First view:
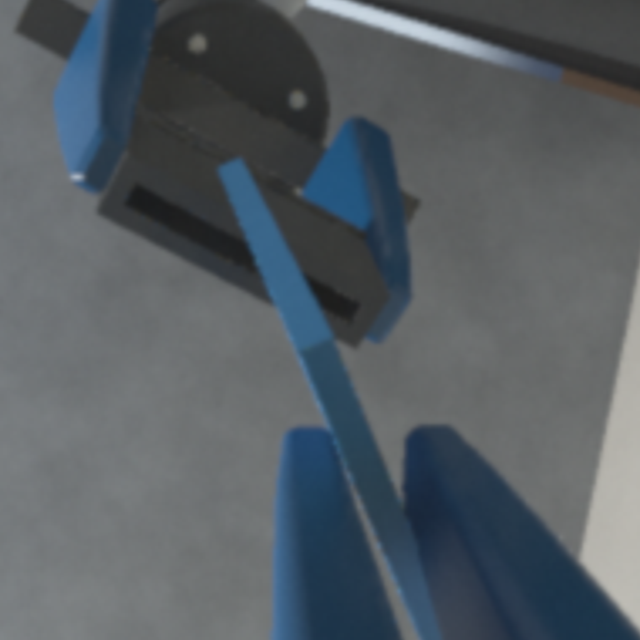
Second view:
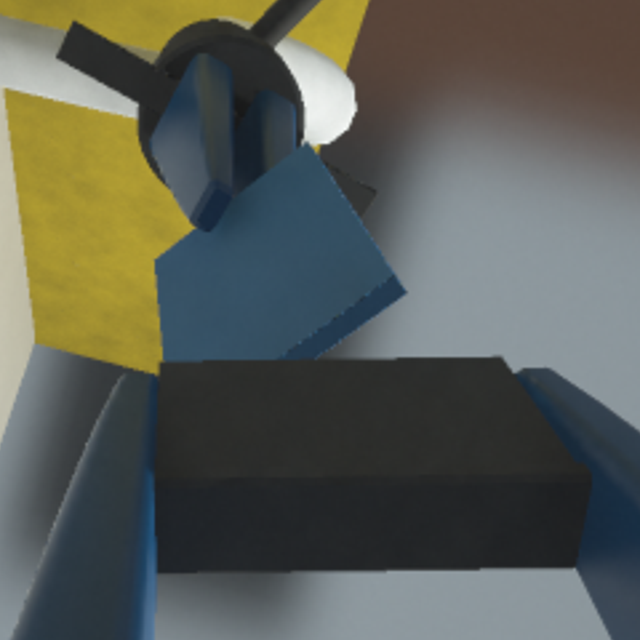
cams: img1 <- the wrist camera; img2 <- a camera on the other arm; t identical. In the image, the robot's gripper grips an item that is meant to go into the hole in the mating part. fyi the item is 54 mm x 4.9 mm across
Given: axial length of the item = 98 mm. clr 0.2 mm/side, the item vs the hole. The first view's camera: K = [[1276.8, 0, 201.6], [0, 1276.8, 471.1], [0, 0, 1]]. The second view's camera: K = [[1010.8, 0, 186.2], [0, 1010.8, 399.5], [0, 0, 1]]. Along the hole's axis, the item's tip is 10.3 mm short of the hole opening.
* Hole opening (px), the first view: (245, 255)
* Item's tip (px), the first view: (280, 284)
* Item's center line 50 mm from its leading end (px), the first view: (323, 378)
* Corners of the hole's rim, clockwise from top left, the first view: (135, 182), (362, 304), (350, 324), (123, 205)
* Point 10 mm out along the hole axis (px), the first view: (248, 270)
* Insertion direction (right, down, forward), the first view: [-0.02, -0.45, 0.89]
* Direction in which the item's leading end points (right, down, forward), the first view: [-0.09, -0.44, 0.89]
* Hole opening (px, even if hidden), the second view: (328, 392)
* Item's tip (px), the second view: (285, 366)
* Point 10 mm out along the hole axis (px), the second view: (321, 370)
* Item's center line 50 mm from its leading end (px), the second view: (254, 272)
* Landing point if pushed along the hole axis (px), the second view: (291, 390)
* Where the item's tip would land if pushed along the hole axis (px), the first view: (276, 268)
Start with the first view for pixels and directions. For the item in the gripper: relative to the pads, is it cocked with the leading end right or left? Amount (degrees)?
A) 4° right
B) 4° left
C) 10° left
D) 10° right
B
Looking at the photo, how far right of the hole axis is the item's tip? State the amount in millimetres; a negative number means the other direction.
6
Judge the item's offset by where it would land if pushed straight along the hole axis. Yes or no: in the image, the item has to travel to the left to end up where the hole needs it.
Yes
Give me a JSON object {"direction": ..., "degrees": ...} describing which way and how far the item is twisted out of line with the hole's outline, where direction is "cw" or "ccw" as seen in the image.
{"direction": "cw", "degrees": 38}
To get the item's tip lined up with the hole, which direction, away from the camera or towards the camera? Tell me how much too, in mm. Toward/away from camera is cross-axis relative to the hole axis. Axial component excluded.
Towards, 4 mm
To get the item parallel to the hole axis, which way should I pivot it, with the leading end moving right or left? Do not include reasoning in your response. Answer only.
Right
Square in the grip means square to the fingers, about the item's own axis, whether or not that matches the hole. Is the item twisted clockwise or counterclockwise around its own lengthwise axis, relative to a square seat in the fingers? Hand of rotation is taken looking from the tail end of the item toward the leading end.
Counterclockwise
